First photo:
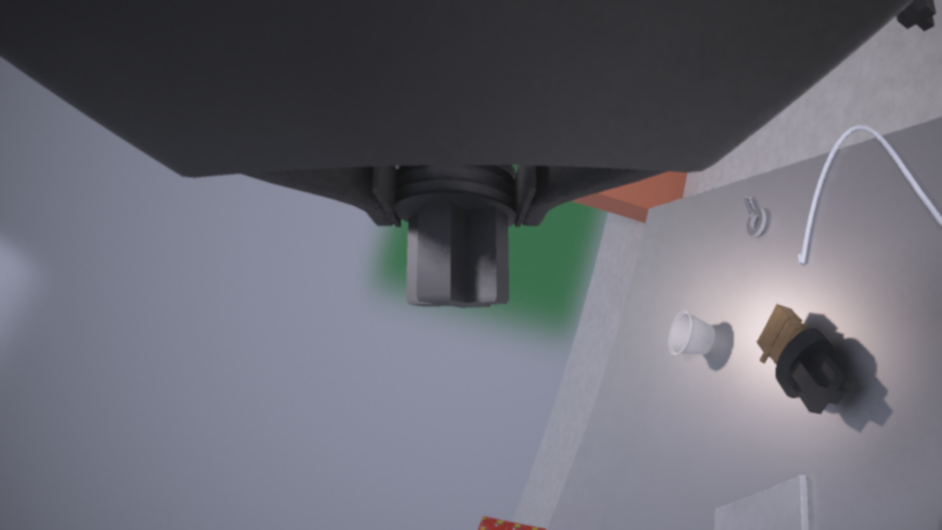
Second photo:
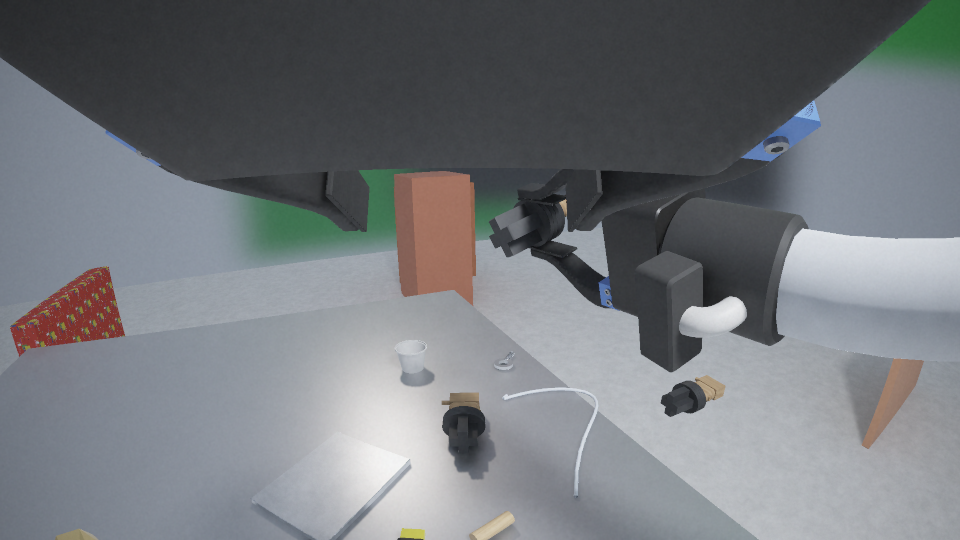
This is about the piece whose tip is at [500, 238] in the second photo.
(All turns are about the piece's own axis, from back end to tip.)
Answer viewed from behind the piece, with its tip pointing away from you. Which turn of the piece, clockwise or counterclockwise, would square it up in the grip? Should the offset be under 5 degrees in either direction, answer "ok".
counterclockwise
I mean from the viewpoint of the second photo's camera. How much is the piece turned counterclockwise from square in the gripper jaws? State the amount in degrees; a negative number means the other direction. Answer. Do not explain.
+25
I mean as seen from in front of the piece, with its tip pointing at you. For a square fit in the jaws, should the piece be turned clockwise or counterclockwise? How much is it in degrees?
25 degrees clockwise
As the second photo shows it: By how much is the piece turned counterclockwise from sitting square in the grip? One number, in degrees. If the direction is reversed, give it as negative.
+25
